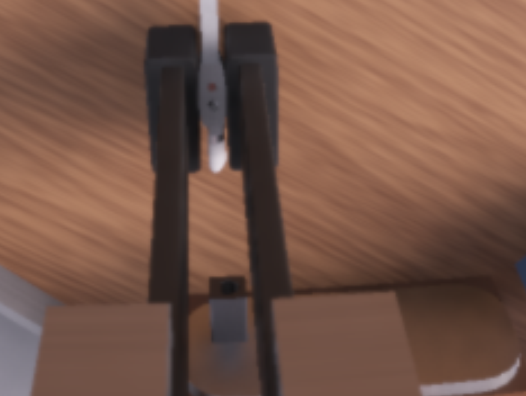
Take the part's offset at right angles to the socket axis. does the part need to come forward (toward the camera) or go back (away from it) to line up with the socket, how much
forward, 7.2 mm
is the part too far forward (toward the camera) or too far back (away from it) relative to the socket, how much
too far back, 7.2 mm
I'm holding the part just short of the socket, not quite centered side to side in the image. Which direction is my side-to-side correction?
Rightward.
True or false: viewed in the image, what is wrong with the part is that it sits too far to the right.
False
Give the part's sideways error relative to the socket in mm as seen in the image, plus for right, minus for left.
-1.6 mm
